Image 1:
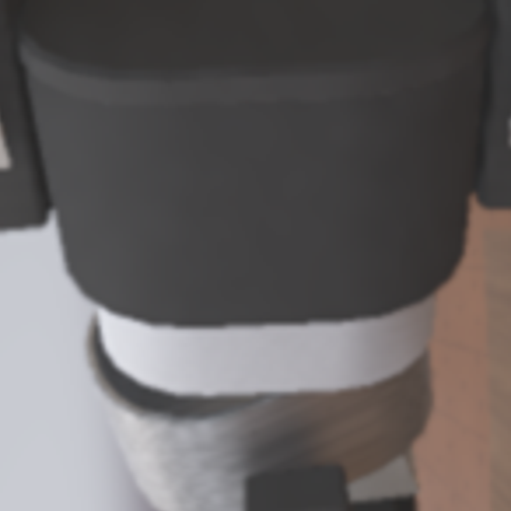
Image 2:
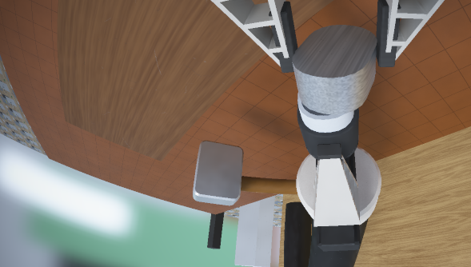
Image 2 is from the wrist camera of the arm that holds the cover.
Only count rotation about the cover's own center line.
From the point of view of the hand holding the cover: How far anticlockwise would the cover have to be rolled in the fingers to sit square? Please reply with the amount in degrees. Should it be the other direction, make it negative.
22.1
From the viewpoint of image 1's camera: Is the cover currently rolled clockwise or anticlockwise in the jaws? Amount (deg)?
anticlockwise, 22.1°
